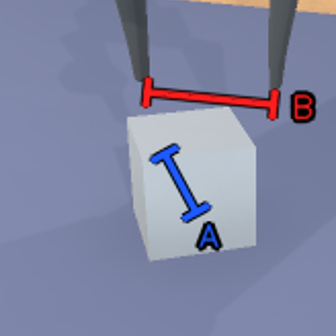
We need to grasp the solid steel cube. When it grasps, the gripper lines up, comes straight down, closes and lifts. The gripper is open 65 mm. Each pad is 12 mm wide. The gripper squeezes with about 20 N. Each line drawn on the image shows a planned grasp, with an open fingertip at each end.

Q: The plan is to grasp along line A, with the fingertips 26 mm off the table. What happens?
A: It's held firmly, and lifts cleanly.
